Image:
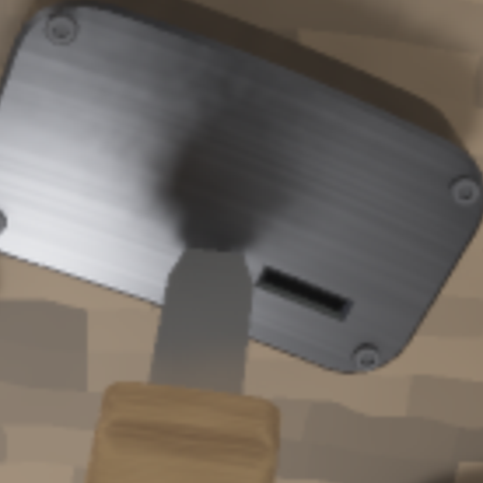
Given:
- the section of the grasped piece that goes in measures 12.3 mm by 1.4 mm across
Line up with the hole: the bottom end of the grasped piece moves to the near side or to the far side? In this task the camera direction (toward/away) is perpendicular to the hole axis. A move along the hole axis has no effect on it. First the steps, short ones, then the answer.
Tip at (214, 252), hole at (305, 293)
Gap along the axis ≈ 0.6 mm
Pushed straight in, it lands at (214, 251)
Its miss has a component of 53.0 px to the near side
Scale that way ≈ 5.91 px/mm
Offset = 53.0 / 5.91 = 9.0 mm
=> Far side
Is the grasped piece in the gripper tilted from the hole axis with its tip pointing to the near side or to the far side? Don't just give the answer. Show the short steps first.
If it were straight, the grasped piece would be seen about 24° from end-on
It's seen about 36° from end-on
Its tail end leans 36 - 24 = 12° to the far side, so its tip points to the near side
=> Near side
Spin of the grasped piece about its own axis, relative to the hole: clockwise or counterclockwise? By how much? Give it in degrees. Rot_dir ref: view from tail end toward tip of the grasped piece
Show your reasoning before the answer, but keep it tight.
Across its tip, its midline runs from (185, 249) to (243, 256)
Matched to the hole, that would run from (187, 242) to (241, 263)
So it's rolled about 19° counterclockwise
=> 19° counterclockwise
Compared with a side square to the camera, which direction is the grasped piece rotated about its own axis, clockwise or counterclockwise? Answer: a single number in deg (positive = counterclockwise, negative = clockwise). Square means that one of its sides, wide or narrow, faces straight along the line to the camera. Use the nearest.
3
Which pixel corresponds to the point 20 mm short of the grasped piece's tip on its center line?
(203, 335)
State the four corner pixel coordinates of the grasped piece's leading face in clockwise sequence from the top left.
(186, 247), (243, 254), (243, 258), (185, 251)
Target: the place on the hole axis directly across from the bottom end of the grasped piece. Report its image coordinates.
(305, 295)
